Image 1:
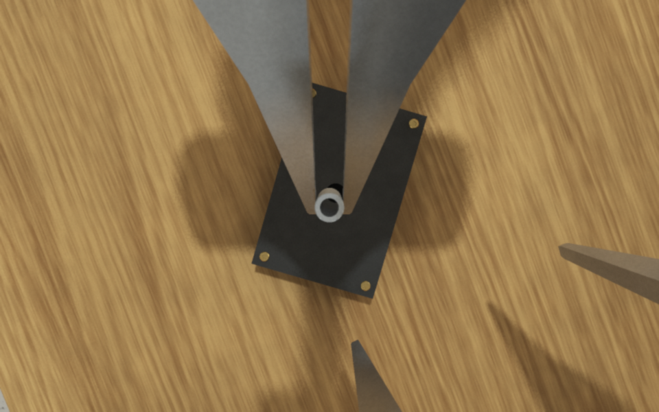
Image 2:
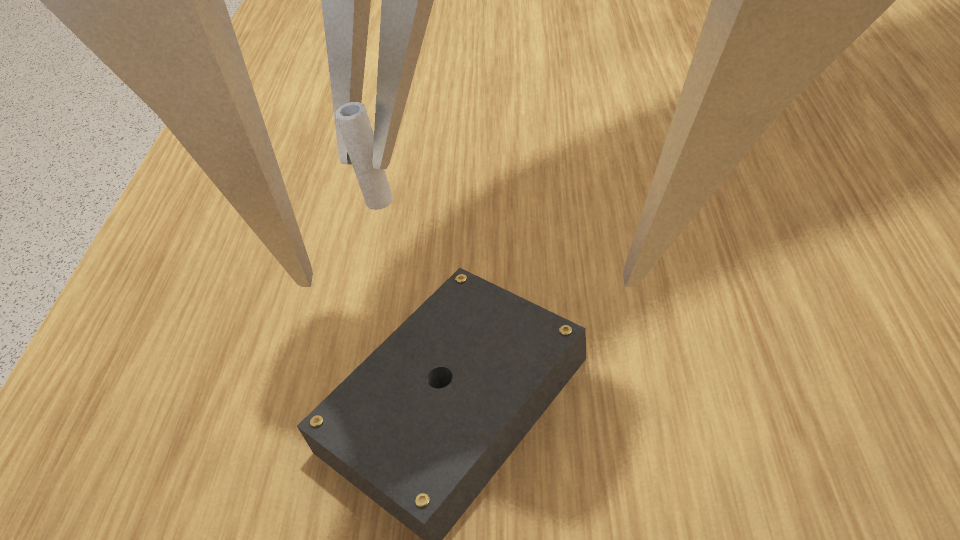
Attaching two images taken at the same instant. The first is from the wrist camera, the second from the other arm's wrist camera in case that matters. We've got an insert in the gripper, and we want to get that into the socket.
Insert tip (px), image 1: (329, 200)
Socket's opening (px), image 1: (335, 193)
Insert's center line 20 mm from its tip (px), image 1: (329, 204)
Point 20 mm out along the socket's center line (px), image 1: (336, 194)
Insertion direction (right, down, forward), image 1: [0.00, -0.04, 1.00]
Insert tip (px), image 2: (379, 200)
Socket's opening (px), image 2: (439, 377)
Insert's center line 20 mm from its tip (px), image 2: (361, 144)
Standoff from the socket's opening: 86.7 mm
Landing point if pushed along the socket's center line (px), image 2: (432, 376)
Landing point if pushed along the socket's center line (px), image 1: (329, 193)
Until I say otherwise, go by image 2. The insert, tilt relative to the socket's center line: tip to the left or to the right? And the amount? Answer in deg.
1° right
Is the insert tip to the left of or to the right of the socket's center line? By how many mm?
2.5 mm left
